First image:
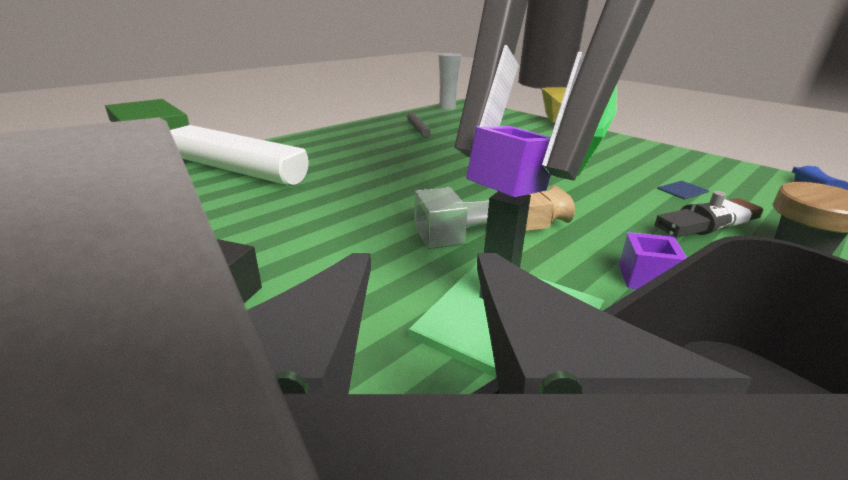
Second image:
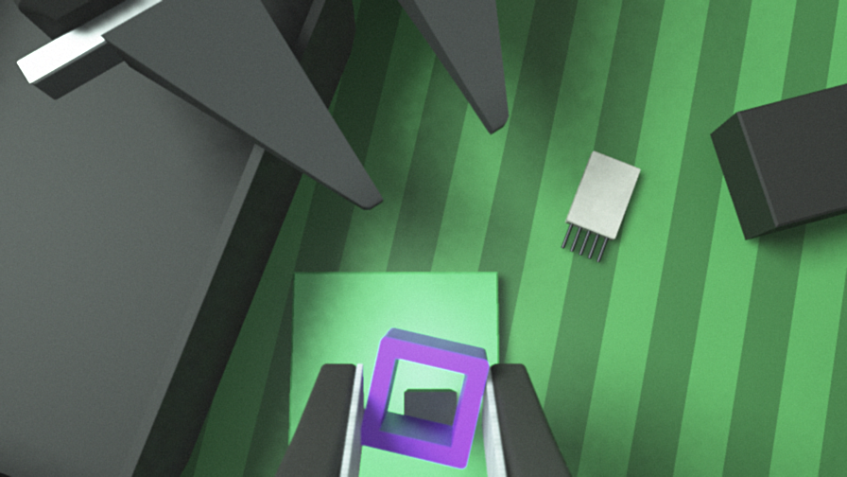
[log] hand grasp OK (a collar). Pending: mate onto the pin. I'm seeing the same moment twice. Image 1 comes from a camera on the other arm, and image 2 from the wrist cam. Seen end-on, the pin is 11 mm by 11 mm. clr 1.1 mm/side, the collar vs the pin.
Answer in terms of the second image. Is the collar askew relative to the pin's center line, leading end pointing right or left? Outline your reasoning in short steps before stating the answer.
Leading end at (427, 386)
10 mm back along its center line: (425, 395)
If it were straight, that would be at (427, 386)
The difference has a component of 2.7 px left
At about 5.35 px/mm, that's 2.7 / 5.35 = 0.5 mm
Its tail end leans asin(0.5 / 10) = 3° that way, so its leading end points right
Answer: Right
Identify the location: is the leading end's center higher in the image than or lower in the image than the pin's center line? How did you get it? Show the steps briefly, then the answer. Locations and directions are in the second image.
Leading end at (427, 386), pin at (430, 419)
Gap along the axis ≈ 6.7 mm
Pushed straight on, it lands at (427, 385)
Its miss has a component of 33.6 px up in the image
Scale that way ≈ 4.94 px/mm
Offset = 33.6 / 4.94 = 6.8 mm
Answer: Higher
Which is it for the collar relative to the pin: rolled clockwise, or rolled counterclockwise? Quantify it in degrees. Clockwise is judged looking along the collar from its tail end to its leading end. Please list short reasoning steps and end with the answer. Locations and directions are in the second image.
Across its leading end, its midline runs from (379, 374) to (476, 397)
Matched to the pin, that would run from (377, 385) to (477, 386)
So it's rolled about 13° clockwise
Answer: 13 degrees clockwise
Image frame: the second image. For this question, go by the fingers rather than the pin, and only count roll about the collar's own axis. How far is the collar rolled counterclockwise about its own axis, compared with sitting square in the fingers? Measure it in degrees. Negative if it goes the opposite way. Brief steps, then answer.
Across its leading end, its midline runs from (379, 374) to (476, 397)
Square in the fingers, that would run from (377, 385) to (477, 386)
So it's rolled about 13° clockwise
Answer: -13
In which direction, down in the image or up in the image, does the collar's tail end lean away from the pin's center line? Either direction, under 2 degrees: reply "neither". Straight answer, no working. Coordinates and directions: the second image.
Down
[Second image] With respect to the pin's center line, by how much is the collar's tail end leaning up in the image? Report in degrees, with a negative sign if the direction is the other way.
-9
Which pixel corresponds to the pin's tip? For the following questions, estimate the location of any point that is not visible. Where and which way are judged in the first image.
(510, 196)
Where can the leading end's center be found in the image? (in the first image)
(506, 184)
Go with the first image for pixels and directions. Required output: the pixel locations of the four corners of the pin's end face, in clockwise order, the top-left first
(489, 197), (502, 187), (531, 194), (519, 205)
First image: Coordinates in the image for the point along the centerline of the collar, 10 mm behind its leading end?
(513, 155)
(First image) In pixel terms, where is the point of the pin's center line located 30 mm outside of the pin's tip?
(521, 109)
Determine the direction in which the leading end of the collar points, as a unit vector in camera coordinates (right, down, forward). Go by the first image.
[-0.15, 0.91, 0.39]
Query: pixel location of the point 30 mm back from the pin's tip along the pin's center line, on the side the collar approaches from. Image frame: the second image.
(432, 428)
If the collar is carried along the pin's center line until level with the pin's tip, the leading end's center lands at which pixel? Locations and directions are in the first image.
(504, 203)
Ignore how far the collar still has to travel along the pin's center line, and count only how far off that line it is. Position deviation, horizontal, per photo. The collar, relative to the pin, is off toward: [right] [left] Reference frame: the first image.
Left
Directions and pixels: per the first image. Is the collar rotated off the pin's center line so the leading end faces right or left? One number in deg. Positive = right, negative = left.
-6
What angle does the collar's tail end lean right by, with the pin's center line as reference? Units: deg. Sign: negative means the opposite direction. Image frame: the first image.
6
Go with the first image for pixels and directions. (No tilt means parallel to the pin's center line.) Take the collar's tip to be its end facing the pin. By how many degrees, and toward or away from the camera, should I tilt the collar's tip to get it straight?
8 degrees, away from the camera.
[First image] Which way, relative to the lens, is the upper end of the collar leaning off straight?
Away from the lens
